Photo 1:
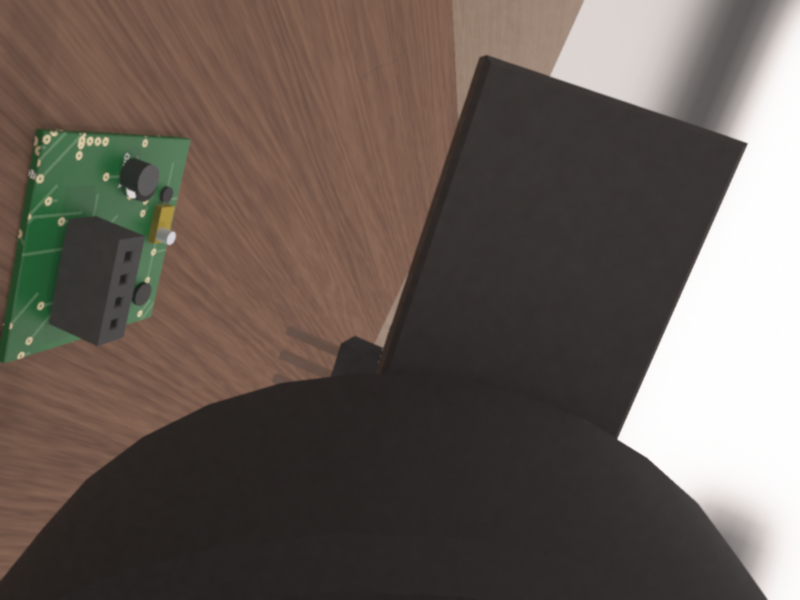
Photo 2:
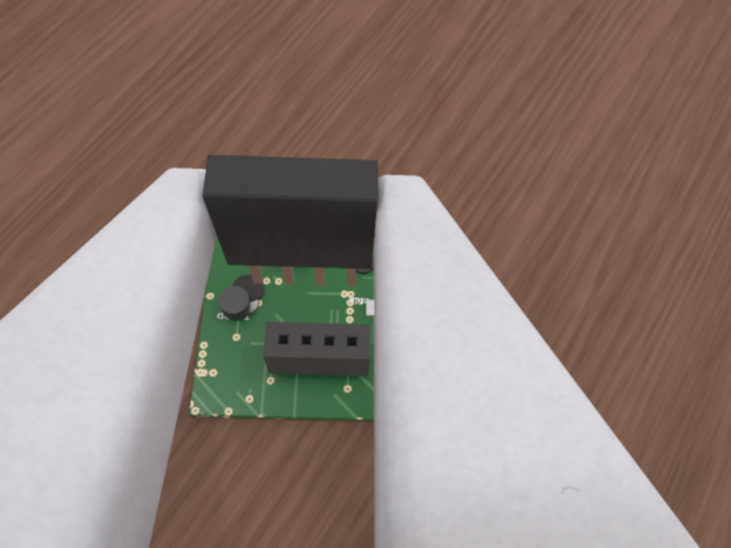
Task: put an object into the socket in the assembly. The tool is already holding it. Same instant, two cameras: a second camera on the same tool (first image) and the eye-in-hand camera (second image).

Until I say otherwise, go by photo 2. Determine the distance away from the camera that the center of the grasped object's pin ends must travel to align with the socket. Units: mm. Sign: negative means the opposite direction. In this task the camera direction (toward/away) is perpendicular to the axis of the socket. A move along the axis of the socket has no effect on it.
3.5

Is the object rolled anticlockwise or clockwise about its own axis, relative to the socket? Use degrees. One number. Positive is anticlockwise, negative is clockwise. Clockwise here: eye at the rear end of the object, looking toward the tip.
0

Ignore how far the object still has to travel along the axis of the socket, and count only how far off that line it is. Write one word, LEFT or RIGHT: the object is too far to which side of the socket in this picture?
LEFT

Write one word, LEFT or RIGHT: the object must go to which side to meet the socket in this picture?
RIGHT

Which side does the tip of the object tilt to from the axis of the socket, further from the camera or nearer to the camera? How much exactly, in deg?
further, 1°

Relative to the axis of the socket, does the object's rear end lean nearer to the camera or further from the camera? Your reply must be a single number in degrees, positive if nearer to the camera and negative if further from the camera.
1

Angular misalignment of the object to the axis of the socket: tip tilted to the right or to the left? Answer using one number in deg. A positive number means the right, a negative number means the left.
0

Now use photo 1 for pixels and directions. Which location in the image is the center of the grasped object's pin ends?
[278, 365]

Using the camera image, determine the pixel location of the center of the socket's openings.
[121, 290]

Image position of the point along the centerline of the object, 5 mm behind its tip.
[300, 376]

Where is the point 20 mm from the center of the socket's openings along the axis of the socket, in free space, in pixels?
[202, 326]

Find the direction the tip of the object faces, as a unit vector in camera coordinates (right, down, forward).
[-0.90, -0.37, 0.24]

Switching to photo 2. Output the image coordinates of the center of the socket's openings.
[317, 340]

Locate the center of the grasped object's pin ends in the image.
[305, 280]

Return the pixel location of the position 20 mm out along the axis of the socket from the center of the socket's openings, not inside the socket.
[313, 305]

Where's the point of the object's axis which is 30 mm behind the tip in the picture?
[292, 184]

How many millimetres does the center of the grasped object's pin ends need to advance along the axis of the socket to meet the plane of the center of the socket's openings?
39.2 mm

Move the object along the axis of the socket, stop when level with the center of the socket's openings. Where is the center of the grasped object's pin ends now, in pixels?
[315, 355]

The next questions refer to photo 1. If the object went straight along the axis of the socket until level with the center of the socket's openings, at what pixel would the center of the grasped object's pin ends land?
[110, 292]
